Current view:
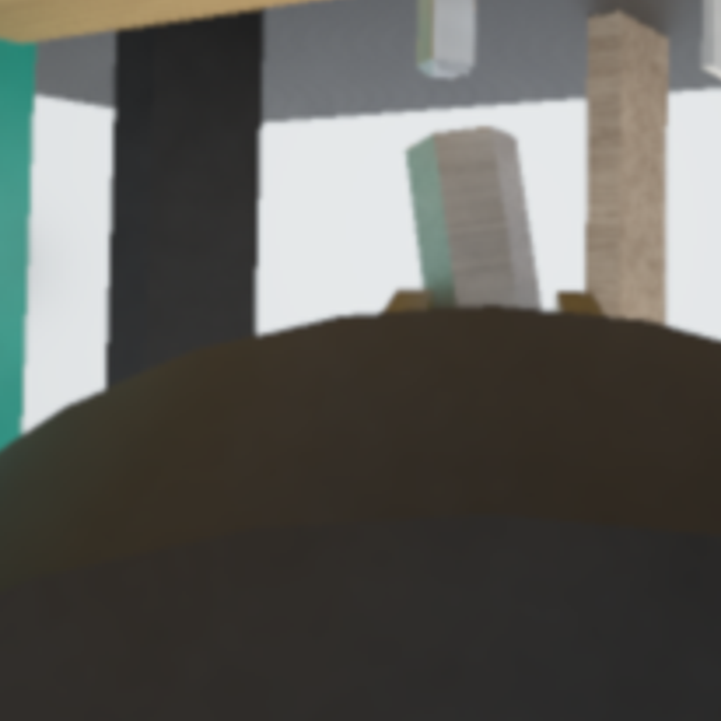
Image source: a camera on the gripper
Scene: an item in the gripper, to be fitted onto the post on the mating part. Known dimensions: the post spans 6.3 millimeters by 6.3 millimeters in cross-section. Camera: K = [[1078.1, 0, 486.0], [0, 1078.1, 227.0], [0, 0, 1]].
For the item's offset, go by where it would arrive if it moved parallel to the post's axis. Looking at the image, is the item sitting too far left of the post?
No
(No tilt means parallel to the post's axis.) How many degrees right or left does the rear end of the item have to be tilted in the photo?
9° left.
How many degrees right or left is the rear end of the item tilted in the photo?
9° right.
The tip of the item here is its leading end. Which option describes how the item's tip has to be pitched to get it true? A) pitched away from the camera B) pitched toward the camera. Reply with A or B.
B
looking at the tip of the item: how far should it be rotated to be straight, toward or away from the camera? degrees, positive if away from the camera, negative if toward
-8°
